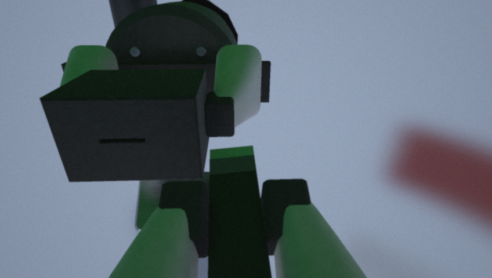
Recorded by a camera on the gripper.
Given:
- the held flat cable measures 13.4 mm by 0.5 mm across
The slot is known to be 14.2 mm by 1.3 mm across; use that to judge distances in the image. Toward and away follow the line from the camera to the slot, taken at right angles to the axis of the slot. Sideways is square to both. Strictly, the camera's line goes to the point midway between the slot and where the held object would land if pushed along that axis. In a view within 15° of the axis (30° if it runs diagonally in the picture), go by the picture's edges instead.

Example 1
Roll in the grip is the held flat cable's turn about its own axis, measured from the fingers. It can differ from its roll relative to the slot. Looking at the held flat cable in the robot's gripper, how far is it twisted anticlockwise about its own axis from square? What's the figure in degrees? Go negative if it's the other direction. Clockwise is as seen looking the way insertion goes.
3.9

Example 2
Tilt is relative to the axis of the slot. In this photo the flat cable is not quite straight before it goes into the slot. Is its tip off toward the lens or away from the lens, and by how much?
Toward the lens, 13.4°

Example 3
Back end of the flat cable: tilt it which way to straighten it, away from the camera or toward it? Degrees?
Toward the camera, 13.4°

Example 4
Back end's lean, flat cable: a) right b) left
a

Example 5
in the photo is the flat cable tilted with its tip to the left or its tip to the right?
left

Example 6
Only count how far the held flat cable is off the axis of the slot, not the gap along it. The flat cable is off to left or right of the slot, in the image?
Right

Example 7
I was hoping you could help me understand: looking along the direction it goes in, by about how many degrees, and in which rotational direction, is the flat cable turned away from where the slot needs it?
4.2° counterclockwise
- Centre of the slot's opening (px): [122, 140]
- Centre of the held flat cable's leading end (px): [231, 148]
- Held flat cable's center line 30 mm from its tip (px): [237, 240]
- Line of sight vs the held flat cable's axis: 45.4°
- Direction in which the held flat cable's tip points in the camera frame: [-0.08, -0.68, 0.73]
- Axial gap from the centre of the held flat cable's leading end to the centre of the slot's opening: 3.4 mm
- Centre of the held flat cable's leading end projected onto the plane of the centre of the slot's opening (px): [231, 142]
